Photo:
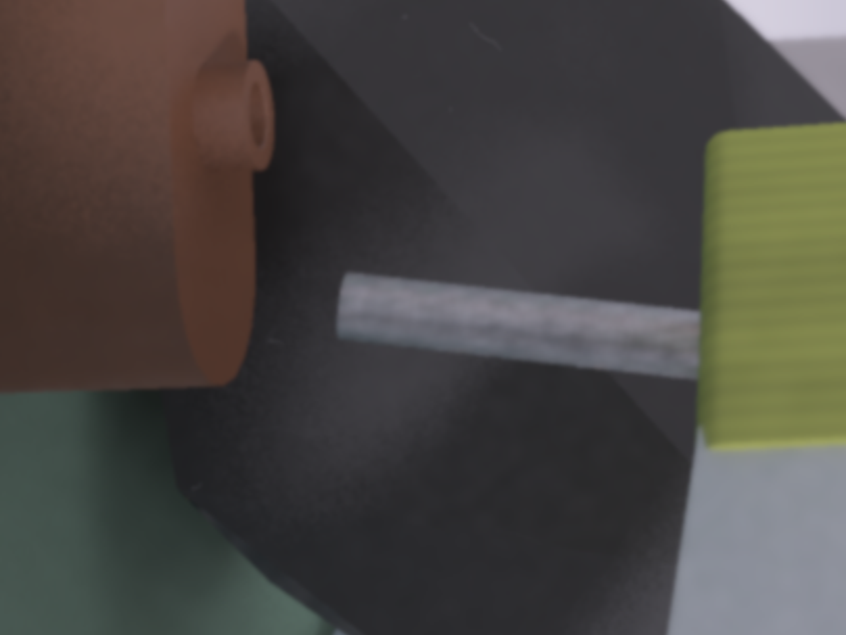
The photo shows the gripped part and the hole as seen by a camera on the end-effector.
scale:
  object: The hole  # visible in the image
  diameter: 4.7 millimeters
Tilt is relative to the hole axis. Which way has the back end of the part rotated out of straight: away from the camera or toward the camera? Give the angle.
Away from the camera, 4°

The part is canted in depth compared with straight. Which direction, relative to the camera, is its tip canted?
Toward the camera

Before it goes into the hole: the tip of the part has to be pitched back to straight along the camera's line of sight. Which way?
Away from the lens

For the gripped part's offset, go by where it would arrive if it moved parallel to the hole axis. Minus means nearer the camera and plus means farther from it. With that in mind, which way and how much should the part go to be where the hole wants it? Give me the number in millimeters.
+15 mm

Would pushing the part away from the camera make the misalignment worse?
No

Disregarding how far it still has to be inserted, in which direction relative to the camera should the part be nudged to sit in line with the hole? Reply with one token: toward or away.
away

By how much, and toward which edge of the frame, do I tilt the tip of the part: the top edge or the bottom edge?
9° toward the bottom edge

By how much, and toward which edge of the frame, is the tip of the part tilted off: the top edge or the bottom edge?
9° toward the top edge

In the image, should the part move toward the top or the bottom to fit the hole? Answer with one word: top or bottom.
top

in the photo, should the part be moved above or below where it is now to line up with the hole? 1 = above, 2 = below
1

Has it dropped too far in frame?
Yes
